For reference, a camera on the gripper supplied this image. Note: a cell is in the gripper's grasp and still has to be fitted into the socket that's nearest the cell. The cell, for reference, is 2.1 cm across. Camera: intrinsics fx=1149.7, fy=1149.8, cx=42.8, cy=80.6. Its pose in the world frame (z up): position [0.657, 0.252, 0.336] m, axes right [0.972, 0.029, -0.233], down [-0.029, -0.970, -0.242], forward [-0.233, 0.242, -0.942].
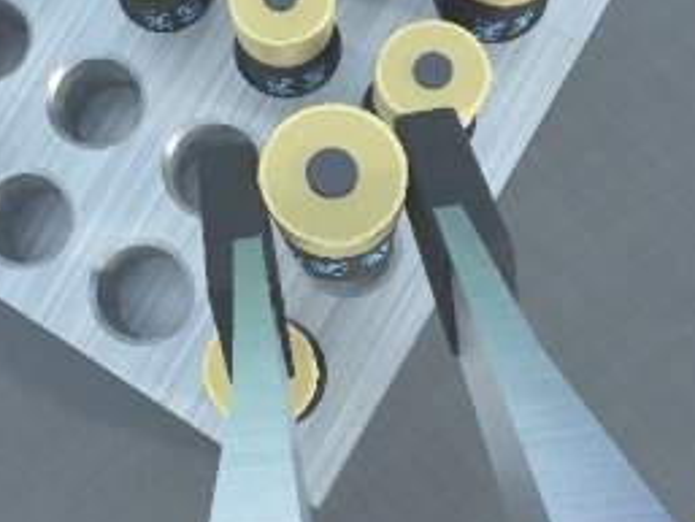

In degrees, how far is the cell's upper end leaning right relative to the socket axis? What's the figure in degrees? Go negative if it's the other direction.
-1
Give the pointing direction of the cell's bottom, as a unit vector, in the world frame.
[0.02, 0.01, -1.00]
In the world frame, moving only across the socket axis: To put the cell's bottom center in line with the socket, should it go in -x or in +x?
+x
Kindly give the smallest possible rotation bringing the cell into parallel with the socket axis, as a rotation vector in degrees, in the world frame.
[0, 1, 0]
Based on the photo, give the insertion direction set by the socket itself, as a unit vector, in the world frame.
[0.00, 0.00, -1.00]
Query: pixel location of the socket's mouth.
(344, 241)
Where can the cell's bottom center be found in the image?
(338, 229)
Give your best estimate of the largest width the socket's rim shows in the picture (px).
101 px
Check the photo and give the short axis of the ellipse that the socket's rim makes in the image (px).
96 px
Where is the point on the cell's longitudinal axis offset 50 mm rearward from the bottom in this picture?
(334, 193)
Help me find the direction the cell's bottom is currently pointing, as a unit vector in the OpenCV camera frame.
[0.25, 0.23, 0.94]
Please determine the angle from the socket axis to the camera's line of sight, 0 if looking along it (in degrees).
6°
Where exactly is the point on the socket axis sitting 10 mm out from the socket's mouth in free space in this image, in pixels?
(344, 236)
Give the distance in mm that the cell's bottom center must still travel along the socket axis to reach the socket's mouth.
Unclear from nearly end-on: roughly 20 to 47 mm. A look from the side would settle it.
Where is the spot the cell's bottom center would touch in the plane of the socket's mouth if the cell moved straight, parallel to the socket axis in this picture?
(337, 242)
